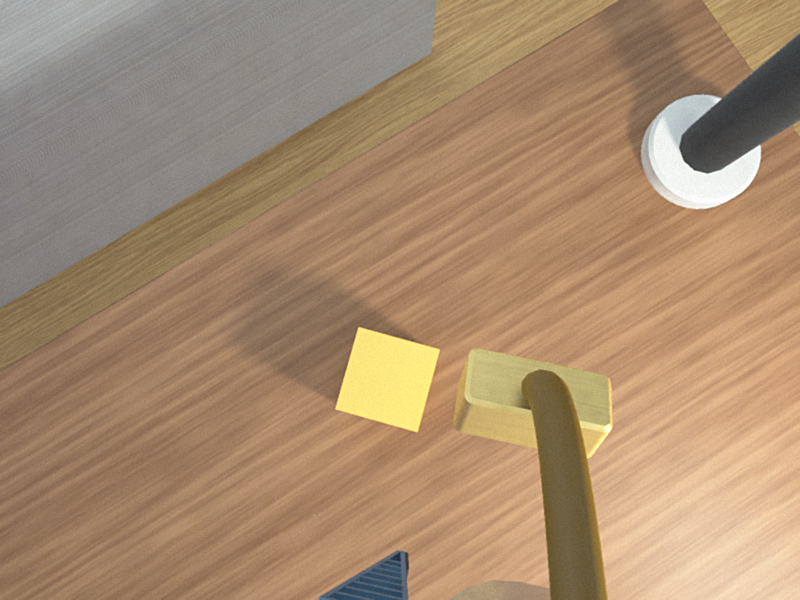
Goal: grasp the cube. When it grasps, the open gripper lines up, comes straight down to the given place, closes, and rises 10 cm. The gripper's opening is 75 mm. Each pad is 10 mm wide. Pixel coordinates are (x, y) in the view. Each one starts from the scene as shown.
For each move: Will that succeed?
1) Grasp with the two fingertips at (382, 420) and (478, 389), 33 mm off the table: No.
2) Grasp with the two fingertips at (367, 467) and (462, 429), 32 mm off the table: No.
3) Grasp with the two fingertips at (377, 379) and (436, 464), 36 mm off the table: No.
